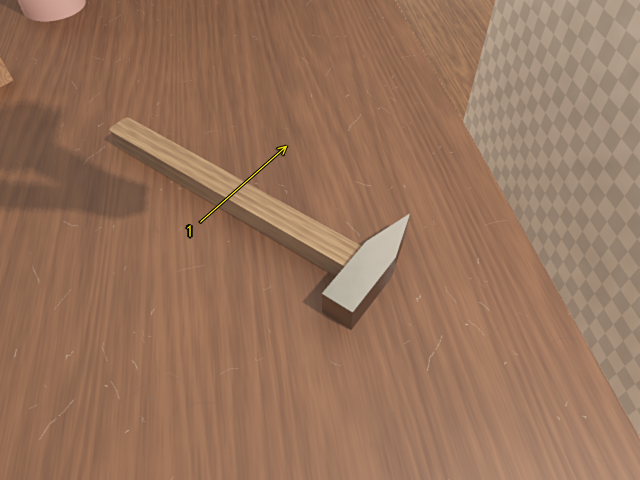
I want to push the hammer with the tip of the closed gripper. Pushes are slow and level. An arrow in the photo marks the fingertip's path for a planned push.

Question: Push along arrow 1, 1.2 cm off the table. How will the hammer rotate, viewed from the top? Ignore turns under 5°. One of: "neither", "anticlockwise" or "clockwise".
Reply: clockwise
